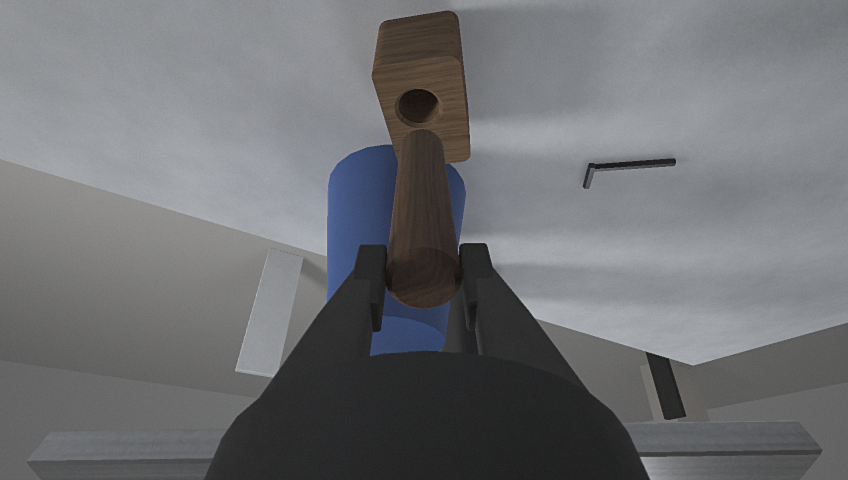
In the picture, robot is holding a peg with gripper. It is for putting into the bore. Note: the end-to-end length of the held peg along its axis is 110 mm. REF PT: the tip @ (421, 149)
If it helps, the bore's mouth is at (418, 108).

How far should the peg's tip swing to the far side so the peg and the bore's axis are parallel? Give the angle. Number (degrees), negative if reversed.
-24.0
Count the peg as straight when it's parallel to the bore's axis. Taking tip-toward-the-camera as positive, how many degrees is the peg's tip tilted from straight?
-24.0 degrees
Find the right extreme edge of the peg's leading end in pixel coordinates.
(439, 150)
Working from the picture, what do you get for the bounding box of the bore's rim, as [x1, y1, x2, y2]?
[398, 91, 439, 125]
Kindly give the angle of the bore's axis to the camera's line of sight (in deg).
38.2°
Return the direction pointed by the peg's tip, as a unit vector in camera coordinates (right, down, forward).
[-0.01, -0.52, 0.85]
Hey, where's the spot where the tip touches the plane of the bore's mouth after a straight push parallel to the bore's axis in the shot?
(423, 108)
